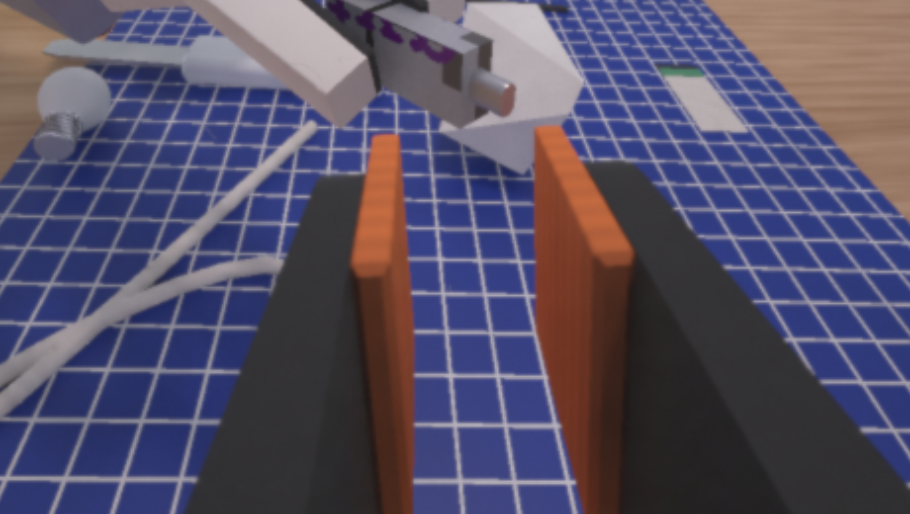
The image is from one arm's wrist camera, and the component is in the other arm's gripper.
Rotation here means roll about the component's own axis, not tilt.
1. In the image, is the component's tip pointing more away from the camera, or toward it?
toward
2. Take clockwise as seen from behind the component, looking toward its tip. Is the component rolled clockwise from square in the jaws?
no
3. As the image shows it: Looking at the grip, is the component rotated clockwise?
yes
